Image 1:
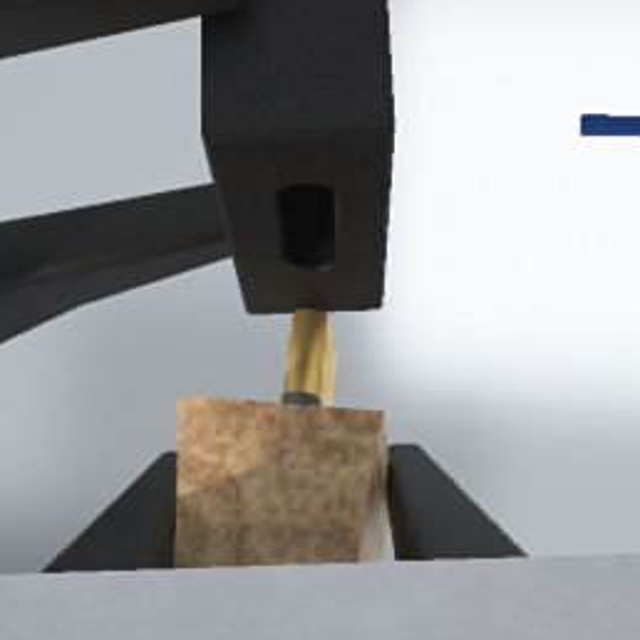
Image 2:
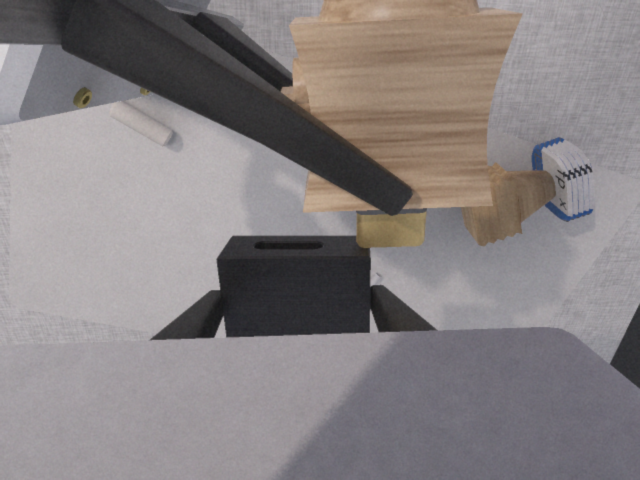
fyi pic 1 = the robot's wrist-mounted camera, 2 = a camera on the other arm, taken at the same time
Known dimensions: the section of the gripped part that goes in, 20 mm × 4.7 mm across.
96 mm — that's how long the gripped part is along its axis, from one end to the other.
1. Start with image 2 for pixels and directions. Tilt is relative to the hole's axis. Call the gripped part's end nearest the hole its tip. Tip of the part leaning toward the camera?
No

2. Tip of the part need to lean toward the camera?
Yes

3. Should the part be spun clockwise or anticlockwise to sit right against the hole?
clockwise

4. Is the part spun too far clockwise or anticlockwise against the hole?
anticlockwise

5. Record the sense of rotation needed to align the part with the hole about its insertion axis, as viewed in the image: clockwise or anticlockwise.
clockwise

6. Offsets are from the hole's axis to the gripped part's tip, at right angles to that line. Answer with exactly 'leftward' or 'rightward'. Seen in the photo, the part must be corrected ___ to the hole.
leftward

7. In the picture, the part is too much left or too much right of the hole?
Too much right

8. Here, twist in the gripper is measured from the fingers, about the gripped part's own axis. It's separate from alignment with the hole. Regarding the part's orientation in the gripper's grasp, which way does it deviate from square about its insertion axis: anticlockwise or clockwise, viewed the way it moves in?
Anticlockwise

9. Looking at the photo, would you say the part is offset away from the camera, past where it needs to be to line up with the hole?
No
